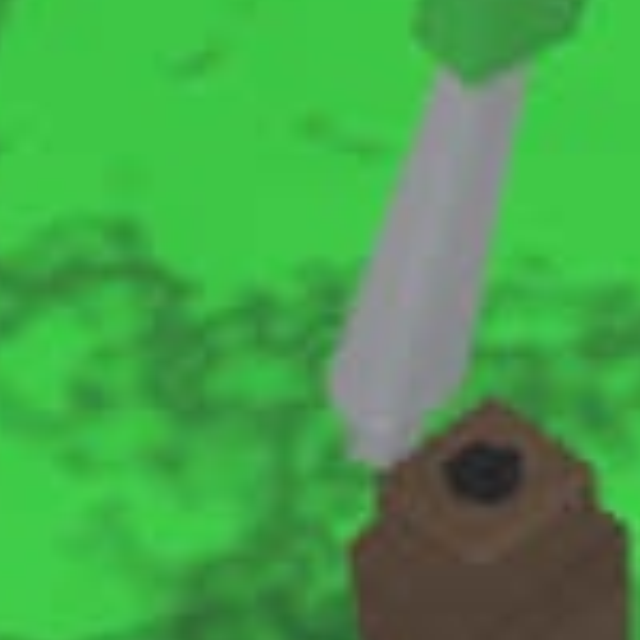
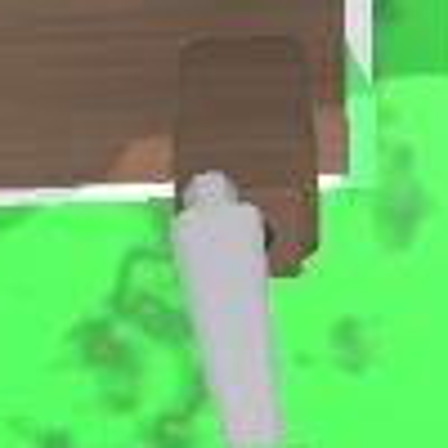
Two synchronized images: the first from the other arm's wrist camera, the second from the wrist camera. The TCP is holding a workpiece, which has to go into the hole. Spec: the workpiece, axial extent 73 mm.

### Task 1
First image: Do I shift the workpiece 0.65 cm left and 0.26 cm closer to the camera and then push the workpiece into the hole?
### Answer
No. That move goes the wrong way. Swing the workpiece's rear end 14° left and 6° farther from the camera, pivoting on its tip. Move the workpiece 0.65 cm right and 0.26 cm closer to the camera. Then slide it straight in.
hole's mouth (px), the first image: (485, 473)
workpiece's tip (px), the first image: (378, 439)
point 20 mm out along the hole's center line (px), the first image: (471, 233)
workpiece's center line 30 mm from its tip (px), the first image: (475, 97)
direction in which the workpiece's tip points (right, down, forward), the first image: [-0.21, 0.50, 0.84]
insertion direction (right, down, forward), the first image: [0.03, 0.59, 0.81]
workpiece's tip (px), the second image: (209, 189)
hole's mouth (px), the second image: (247, 237)
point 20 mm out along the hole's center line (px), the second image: (248, 350)
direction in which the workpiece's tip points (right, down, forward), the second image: [-0.18, -0.61, 0.77]
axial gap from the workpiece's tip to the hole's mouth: 0.11 cm
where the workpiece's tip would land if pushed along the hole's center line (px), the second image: (209, 183)
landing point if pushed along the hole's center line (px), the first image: (379, 451)
